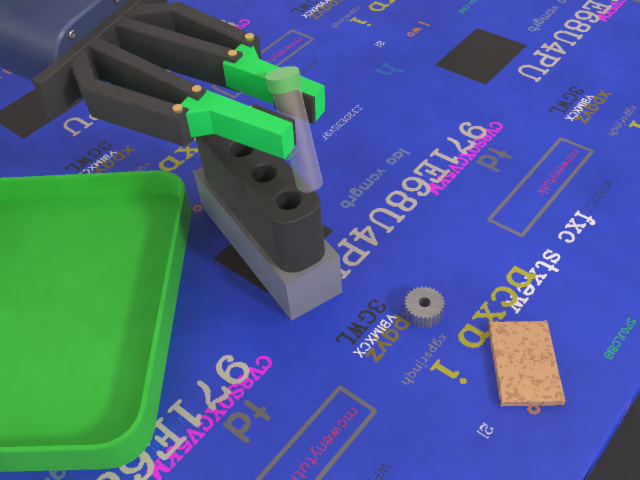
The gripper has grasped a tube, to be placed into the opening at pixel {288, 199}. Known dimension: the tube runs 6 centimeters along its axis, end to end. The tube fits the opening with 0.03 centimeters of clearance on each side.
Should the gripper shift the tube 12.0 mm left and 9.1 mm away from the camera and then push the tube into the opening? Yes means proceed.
No. Tilt the tube's tail end 7° right and 15° towards the camera, pivoting on its tip. Then make that move, and guide it straight in.
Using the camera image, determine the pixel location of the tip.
(310, 186)
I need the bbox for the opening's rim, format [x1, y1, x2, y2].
[275, 189, 301, 208]
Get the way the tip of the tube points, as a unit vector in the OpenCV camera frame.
[0.21, 0.82, 0.53]
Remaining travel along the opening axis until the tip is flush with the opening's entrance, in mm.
15.7 mm
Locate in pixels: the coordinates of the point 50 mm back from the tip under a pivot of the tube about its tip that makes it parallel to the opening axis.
(301, 105)
